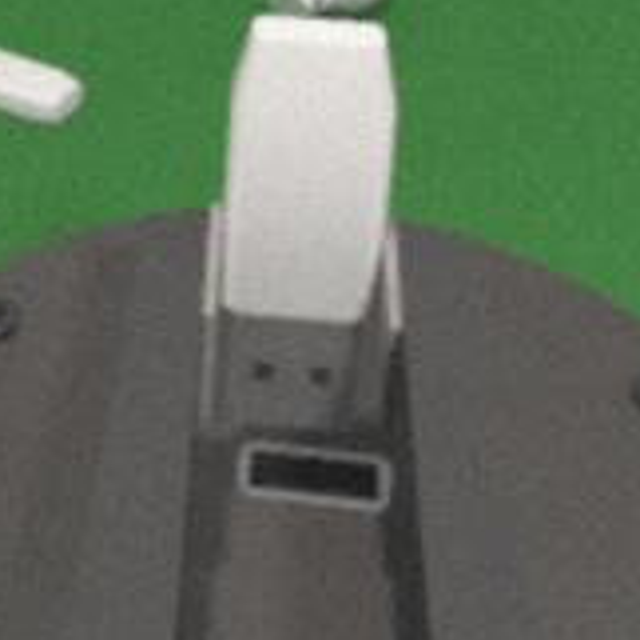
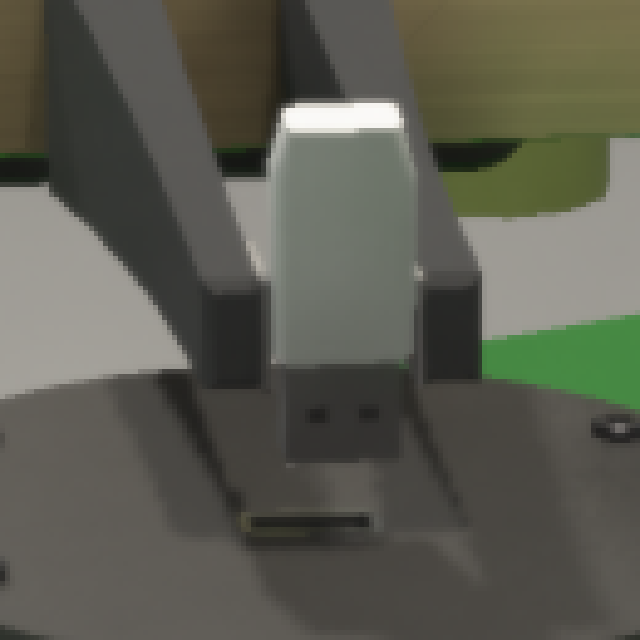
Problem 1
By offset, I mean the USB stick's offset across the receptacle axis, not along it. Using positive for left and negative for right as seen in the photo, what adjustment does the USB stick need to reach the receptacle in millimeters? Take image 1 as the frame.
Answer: -3.1 mm
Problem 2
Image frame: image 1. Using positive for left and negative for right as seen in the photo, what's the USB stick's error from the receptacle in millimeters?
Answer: +3.1 mm
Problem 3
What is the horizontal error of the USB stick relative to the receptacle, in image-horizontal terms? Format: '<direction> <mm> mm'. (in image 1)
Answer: left 3.1 mm
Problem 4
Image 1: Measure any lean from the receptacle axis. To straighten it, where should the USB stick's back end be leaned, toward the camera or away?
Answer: It should be leaned toward the camera.
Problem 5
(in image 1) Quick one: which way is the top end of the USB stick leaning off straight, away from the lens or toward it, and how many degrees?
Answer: Away from the lens, 11°
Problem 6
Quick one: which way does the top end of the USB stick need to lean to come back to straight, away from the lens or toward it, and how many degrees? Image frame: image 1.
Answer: Toward the lens, 11°
